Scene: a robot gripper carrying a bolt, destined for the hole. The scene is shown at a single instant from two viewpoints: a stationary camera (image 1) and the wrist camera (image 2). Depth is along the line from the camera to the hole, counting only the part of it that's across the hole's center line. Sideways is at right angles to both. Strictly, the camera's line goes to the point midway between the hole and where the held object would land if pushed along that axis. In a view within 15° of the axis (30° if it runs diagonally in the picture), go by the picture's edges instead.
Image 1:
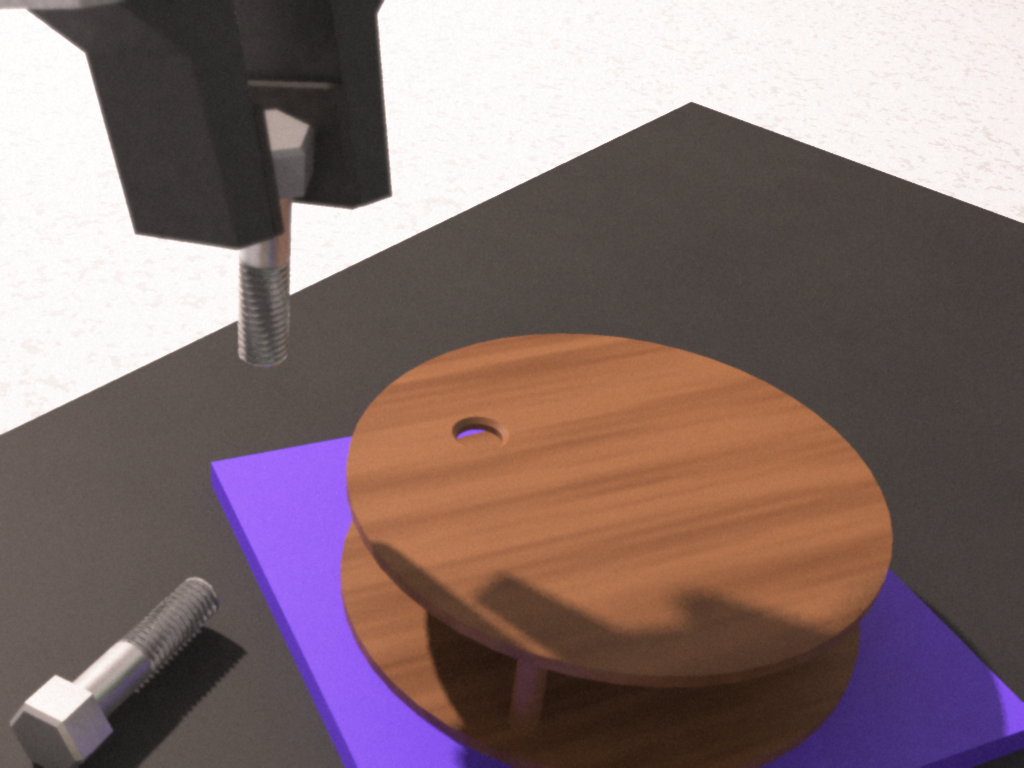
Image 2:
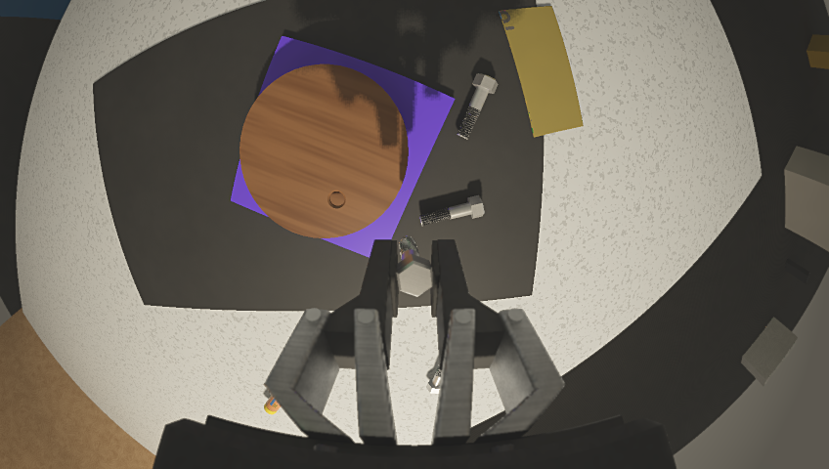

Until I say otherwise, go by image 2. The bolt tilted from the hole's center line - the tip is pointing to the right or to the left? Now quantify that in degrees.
Left, 2 degrees
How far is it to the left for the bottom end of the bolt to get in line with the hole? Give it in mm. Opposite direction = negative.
41
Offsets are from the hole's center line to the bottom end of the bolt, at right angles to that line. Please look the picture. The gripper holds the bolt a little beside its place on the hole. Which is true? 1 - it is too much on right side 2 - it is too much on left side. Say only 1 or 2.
1
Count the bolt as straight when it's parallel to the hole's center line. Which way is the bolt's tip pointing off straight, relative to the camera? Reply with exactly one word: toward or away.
away
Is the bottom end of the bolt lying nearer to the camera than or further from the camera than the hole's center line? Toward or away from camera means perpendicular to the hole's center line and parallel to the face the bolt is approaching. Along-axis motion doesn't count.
Further
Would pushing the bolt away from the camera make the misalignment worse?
Yes
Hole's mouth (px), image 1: (480, 433)
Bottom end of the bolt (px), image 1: (263, 353)
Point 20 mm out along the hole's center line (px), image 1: (491, 339)
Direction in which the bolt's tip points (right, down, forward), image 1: [-0.12, 0.77, 0.63]
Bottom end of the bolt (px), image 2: (407, 243)
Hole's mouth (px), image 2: (336, 199)
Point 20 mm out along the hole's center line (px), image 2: (327, 209)
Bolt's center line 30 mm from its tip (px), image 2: (413, 268)
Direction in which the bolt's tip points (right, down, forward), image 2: [-0.09, -0.29, 0.95]
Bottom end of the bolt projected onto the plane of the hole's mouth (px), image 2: (407, 225)
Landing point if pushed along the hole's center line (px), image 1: (261, 478)
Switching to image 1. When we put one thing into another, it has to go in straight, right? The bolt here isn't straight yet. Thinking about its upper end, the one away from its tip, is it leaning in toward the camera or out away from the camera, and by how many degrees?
In toward the camera, 6 degrees.
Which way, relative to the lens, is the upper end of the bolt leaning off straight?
Toward the lens
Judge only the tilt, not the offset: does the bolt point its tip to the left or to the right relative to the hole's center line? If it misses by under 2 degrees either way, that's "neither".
neither
